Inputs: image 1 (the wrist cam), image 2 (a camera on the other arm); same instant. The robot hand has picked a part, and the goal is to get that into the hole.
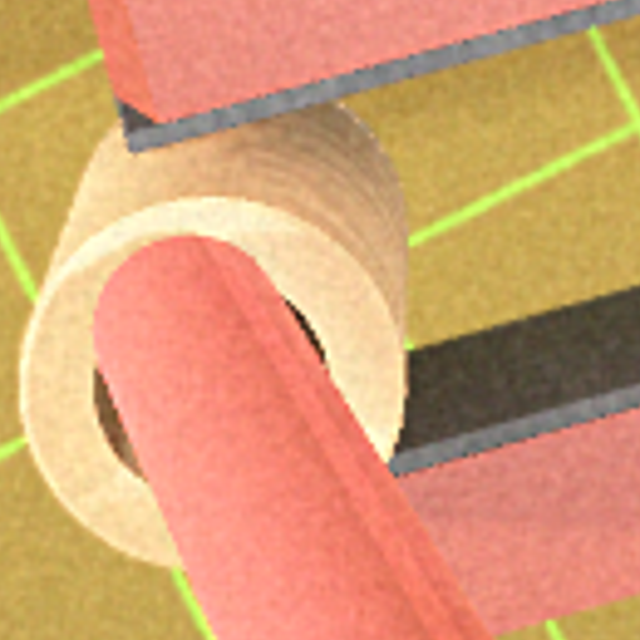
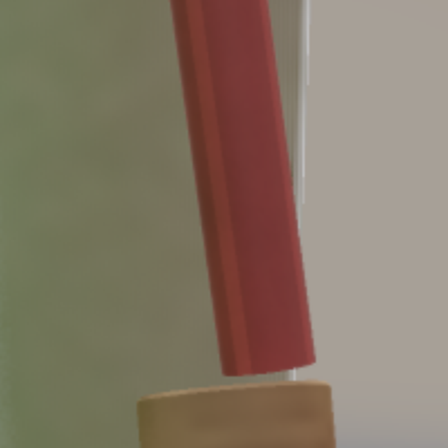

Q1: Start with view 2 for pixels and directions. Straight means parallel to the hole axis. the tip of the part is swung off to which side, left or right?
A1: right
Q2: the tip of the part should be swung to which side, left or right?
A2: left
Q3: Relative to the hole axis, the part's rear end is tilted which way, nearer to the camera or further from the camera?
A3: Nearer
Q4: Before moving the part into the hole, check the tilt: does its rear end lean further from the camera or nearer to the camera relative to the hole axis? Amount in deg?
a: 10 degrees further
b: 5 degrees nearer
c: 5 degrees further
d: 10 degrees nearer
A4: d
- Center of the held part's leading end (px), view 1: (187, 328)
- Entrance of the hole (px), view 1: (211, 388)
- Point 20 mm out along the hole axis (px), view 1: (188, 512)
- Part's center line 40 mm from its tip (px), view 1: (325, 594)
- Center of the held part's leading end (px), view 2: (269, 367)
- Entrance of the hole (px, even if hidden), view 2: (233, 389)
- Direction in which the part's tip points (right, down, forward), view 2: [0.13, 0.98, 0.13]
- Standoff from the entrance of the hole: 1.7 mm
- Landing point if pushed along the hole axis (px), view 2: (270, 386)
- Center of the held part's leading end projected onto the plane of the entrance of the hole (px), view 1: (189, 319)
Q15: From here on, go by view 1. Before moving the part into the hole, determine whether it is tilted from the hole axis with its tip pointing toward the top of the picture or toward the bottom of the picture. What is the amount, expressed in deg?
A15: 0 degrees
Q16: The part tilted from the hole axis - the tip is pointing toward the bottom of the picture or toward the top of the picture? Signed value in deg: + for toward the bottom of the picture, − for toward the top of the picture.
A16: 0
